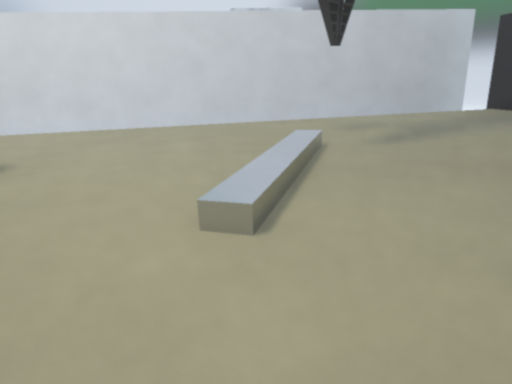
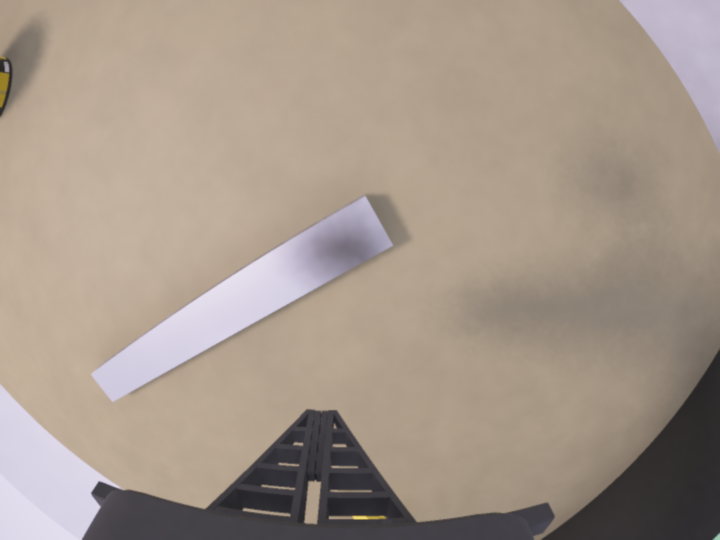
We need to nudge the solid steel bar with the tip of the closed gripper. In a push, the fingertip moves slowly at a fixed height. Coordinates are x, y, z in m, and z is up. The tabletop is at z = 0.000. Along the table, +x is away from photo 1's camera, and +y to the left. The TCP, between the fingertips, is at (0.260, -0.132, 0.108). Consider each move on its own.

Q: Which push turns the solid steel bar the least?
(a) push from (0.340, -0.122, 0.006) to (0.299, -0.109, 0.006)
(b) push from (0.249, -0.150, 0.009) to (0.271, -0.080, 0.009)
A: (a)
